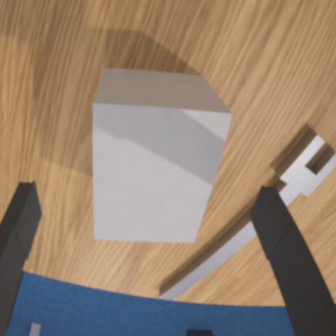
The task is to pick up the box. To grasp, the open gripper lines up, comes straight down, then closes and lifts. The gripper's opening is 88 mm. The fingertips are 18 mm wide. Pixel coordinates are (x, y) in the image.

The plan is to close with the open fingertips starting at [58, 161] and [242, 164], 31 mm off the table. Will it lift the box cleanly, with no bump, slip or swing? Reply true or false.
true
